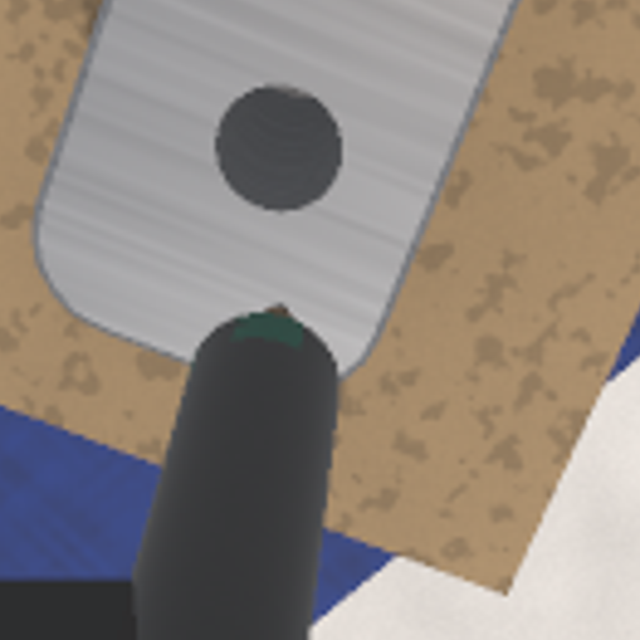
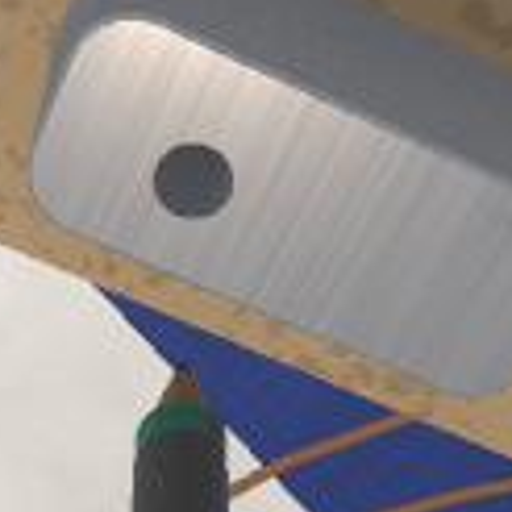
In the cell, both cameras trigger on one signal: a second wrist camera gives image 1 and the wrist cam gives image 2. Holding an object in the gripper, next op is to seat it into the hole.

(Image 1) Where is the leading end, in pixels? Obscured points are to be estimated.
(279, 310)
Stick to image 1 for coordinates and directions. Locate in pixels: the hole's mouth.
(279, 149)
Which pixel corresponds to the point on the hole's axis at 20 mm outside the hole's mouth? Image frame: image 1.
(263, 218)
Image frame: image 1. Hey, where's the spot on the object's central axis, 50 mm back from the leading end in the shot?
(223, 588)
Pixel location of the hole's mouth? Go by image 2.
(193, 181)
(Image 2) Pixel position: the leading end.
(183, 363)
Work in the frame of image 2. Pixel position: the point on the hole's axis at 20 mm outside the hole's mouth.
(188, 250)
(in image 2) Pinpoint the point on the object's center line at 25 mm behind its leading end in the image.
(180, 485)
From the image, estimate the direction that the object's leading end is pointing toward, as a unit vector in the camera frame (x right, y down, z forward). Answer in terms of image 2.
[0.02, -0.66, 0.75]
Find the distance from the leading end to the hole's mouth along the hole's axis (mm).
43.1 mm
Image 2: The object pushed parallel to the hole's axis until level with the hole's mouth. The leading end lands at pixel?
(194, 201)
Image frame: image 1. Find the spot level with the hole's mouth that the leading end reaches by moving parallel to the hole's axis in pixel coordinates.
(311, 146)
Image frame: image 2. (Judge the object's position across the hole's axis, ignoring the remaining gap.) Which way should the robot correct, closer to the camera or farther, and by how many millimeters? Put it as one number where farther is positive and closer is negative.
-2.8 mm
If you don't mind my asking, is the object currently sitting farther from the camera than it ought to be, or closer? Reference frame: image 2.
farther
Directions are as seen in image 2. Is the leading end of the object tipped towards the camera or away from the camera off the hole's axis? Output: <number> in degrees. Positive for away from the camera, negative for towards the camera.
0
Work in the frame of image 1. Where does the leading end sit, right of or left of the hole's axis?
Right
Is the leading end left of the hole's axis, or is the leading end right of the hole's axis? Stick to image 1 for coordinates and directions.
Right
